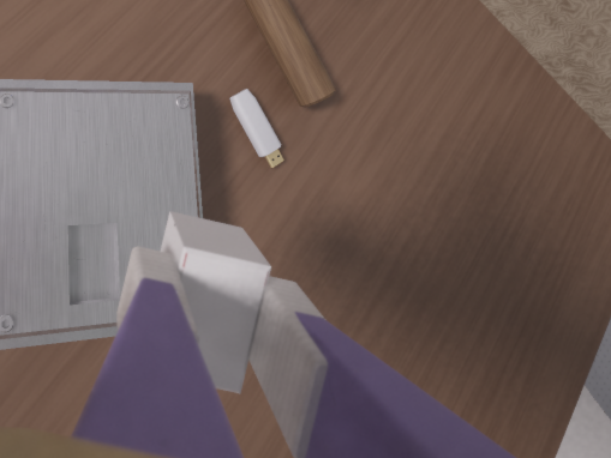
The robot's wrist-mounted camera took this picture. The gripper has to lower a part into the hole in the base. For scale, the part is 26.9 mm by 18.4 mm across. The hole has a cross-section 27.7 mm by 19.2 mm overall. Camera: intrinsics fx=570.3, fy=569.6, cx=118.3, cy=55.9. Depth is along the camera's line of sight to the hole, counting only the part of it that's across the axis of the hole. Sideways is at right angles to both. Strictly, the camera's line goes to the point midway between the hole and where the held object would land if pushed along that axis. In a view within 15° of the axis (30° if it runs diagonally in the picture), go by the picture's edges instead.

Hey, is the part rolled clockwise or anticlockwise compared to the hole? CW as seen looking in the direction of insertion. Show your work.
Across its leading end, its midline runs from (160, 263) to (225, 278)
Matched to the hole, that would run from (159, 271) to (226, 270)
So it's rolled about 13° clockwise
So: Clockwise
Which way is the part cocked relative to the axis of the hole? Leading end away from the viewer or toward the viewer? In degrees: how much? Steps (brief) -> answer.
Leading end at (192, 270)
20 mm back along its center line: (207, 308)
If it were straight, that would be at (231, 280)
The difference has a component of 14.1 px toward the viewer
At about 4.3 px/mm, that's 14.1 / 4.3 = 3.3 mm
Its tail end leans asin(3.3 / 20) = 9° that way, so its leading end points away from the viewer
So: 9 deg away
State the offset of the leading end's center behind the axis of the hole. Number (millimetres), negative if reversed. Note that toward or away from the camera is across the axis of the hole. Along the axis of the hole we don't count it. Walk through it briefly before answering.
Leading end at (192, 270), hole at (93, 262)
Gap along the axis ≈ 79.6 mm
Pushed straight in, it lands at (106, 247)
Its miss has a component of 7.3 px away from the viewer
Scale that way ≈ 2.57 px/mm
Offset = 7.3 / 2.57 = 2.8 mm
So: +2.8
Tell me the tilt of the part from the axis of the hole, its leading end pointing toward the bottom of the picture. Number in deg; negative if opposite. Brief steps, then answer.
Leading end at (192, 270)
20 mm back along its center line: (207, 308)
If it were straight, that would be at (231, 280)
The difference has a component of 33.4 px toward the bottom of the picture
At about 4.95 px/mm, that's 33.4 / 4.95 = 6.7 mm
Its tail end leans asin(6.7 / 20) = 20° that way, so its leading end points toward the top of the picture
So: -20
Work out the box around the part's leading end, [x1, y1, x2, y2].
[148, 214, 237, 326]
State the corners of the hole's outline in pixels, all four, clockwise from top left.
(67, 225), (117, 222), (120, 300), (69, 305)
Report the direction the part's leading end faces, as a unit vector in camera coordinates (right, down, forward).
[-0.02, -0.02, 1.00]
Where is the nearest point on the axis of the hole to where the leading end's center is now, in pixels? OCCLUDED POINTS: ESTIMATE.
(176, 294)
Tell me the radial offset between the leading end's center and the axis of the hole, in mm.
7.0
